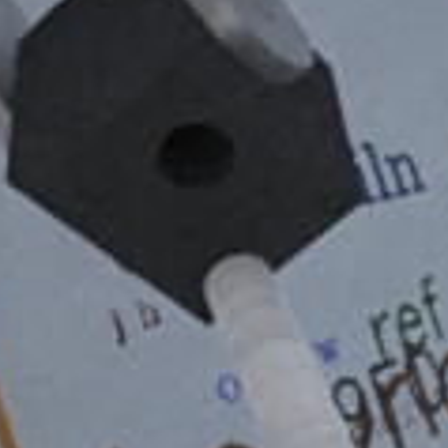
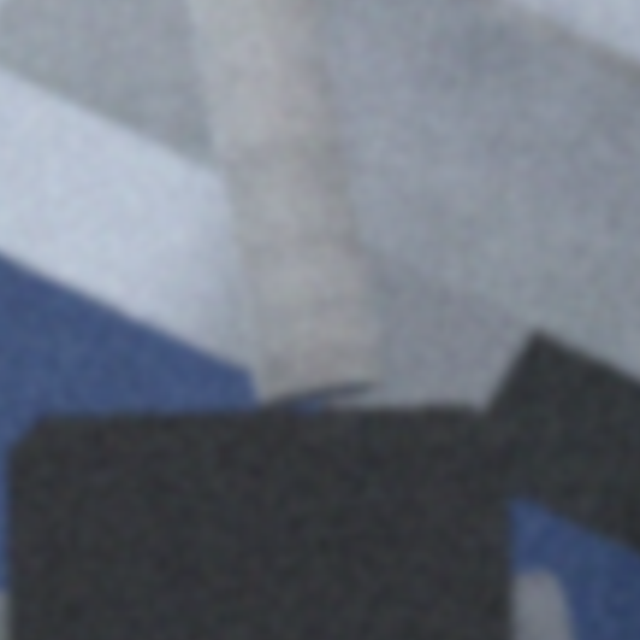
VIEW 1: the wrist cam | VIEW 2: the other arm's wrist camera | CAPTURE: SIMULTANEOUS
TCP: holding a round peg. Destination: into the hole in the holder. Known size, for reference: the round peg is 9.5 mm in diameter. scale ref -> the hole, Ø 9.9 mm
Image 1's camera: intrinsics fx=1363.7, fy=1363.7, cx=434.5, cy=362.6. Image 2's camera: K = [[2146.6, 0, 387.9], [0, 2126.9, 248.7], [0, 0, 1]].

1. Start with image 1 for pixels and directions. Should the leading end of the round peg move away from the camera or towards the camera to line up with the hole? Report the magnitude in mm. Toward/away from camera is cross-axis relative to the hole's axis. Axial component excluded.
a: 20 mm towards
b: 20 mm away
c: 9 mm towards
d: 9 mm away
a
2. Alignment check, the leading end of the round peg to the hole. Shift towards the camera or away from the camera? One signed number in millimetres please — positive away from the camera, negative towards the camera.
-20
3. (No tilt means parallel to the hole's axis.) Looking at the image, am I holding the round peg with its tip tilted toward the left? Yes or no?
Yes
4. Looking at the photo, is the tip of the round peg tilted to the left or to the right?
To the left.
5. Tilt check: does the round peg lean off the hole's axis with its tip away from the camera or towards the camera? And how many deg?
0°
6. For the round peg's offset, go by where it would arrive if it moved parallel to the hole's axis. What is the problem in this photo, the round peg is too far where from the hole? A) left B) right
B
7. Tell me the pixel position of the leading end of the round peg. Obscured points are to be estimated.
(238, 283)
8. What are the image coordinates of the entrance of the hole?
(196, 157)
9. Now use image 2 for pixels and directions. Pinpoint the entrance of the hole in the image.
(176, 411)
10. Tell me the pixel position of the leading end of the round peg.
(323, 394)
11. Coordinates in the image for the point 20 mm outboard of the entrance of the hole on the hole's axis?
(170, 109)
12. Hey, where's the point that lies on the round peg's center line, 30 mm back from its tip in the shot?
(256, 12)
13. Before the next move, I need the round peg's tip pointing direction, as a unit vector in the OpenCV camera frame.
[0.18, 0.97, -0.19]
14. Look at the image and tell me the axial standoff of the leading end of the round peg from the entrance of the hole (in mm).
1 mm
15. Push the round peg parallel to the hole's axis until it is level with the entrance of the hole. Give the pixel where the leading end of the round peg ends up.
(323, 408)
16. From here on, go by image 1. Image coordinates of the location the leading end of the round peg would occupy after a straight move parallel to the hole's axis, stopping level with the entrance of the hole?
(238, 278)
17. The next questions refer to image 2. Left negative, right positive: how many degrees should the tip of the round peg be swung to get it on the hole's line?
-8°
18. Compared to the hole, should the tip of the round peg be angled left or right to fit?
Left.
